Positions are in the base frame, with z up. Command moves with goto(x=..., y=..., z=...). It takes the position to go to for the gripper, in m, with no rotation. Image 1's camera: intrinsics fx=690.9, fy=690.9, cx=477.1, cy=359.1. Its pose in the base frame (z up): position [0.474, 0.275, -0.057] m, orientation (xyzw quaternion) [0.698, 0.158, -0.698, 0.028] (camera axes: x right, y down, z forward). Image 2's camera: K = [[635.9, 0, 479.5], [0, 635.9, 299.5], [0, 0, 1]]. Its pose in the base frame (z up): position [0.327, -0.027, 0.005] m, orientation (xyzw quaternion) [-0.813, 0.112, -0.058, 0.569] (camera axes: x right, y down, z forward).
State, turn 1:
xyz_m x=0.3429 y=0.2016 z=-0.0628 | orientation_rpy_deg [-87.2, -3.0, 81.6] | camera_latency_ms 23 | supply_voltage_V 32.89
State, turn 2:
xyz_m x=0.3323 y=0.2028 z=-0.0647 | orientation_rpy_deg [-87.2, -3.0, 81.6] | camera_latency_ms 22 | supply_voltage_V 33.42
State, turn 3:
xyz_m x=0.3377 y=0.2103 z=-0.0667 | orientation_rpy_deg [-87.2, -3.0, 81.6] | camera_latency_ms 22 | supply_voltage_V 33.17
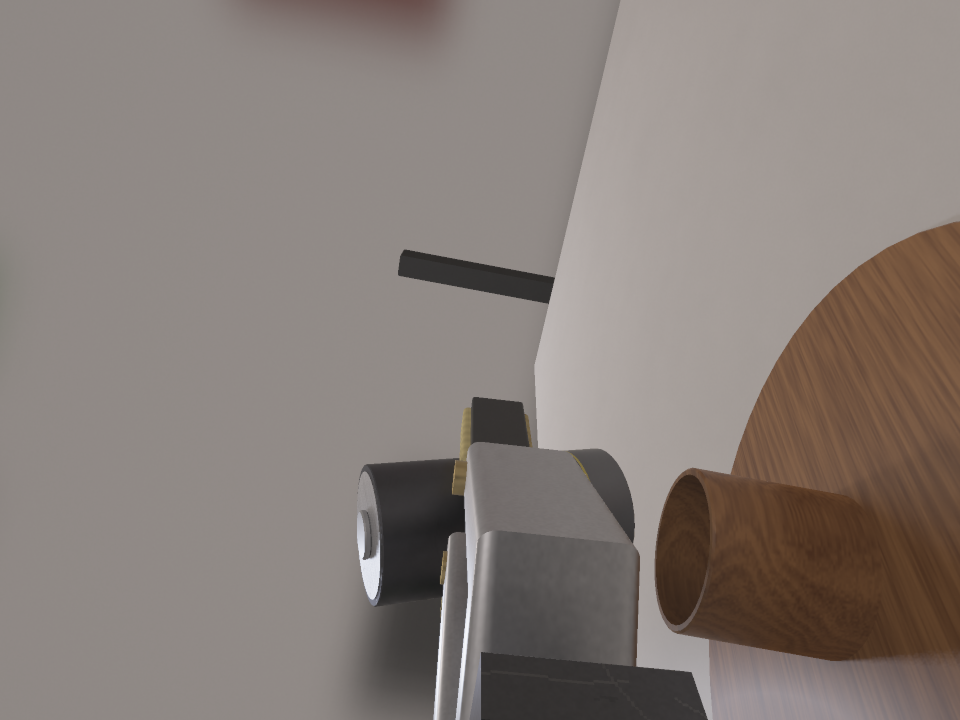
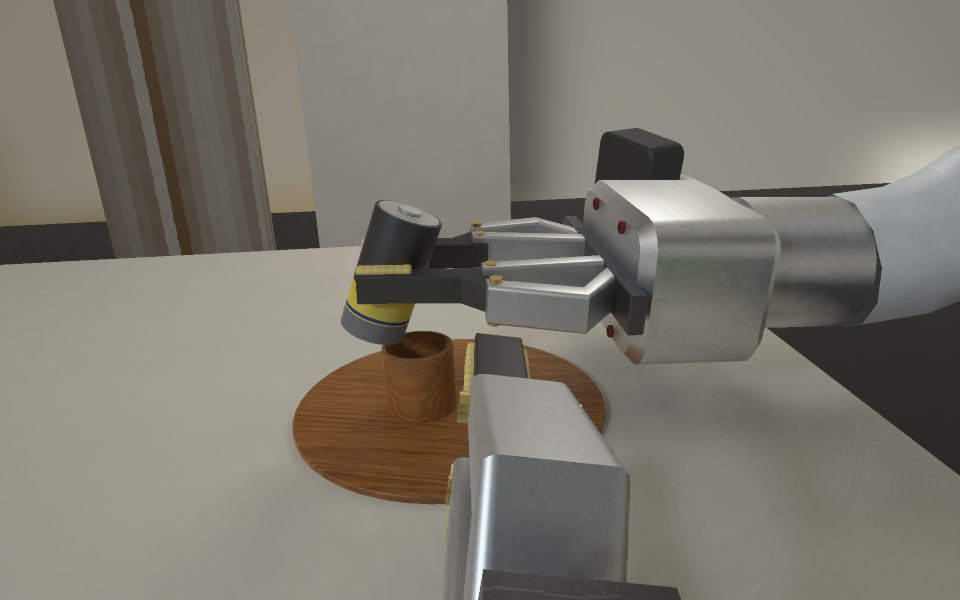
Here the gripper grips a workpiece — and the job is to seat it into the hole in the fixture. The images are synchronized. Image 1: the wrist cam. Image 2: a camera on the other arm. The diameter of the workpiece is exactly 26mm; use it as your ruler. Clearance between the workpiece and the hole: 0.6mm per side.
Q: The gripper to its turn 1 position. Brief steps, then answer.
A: Now at x=0.3377 y=0.2103 z=-0.0667
Move by x=0.0052 y=-0.0087 z=0.0039
x: 0.3377 + 0.0052 = 0.3429
y: 0.2103 - 0.0087 = 0.2016
z: -0.0667 + 0.0039 = -0.0628
So: goto(x=0.3429, y=0.2016, z=-0.0628)
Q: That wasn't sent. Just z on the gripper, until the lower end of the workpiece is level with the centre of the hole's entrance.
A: goto(x=0.3377, y=0.2103, z=-0.0778)
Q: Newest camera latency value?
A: 22 ms
